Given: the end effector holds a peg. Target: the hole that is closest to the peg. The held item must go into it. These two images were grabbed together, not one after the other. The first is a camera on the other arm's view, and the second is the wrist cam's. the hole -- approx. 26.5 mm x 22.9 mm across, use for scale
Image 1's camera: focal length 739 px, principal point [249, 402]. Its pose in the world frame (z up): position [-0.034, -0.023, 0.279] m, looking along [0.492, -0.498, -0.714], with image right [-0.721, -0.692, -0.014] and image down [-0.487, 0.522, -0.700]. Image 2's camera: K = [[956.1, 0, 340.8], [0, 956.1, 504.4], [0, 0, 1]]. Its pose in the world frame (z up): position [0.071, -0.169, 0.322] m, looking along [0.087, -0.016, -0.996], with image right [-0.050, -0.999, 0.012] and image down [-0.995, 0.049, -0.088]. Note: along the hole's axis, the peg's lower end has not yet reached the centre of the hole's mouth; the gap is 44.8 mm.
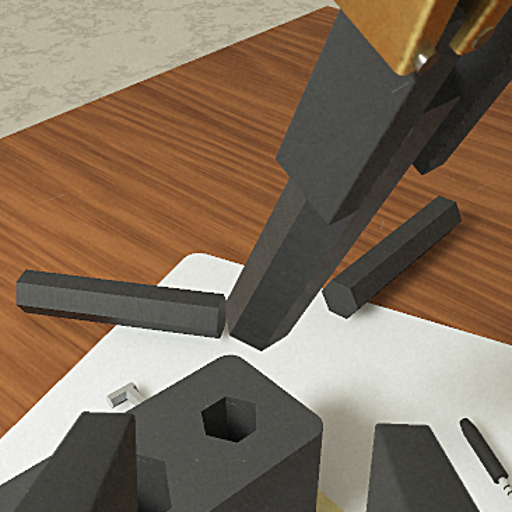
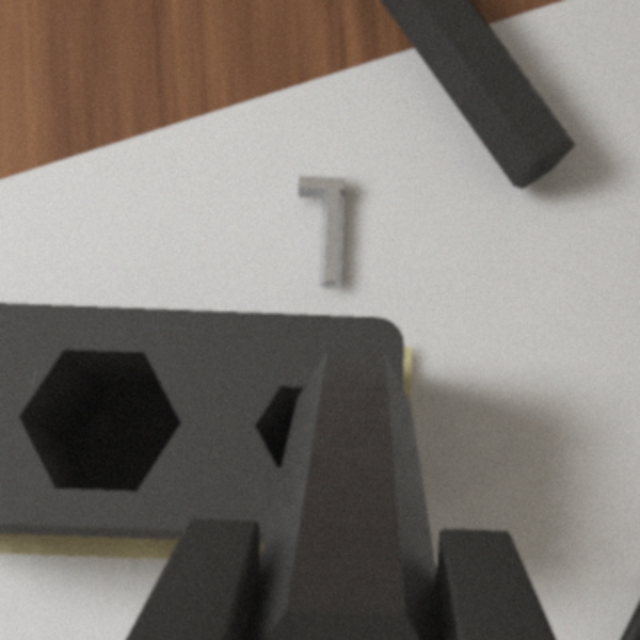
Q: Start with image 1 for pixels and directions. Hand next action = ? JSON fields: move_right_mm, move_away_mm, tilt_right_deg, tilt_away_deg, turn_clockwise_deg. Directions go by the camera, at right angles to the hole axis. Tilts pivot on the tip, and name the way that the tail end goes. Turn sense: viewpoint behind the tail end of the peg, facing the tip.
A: {"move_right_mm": -10.7, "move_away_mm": -7.8, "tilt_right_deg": -16, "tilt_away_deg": 22, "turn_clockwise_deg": 0}
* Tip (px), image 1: [256, 319]
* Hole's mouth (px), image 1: [231, 418]
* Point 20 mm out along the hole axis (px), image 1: [229, 383]
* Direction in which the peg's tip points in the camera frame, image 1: [-0.28, 0.37, 0.89]
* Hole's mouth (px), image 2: [302, 427]
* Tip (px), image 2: [354, 400]
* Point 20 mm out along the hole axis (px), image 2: [300, 414]
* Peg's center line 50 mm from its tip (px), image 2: [351, 477]
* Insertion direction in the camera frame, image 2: [-0.01, 0.09, 1.00]
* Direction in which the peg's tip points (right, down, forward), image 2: [0.02, -0.38, 0.92]
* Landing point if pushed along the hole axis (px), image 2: [350, 432]
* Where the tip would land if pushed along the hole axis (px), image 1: [256, 404]
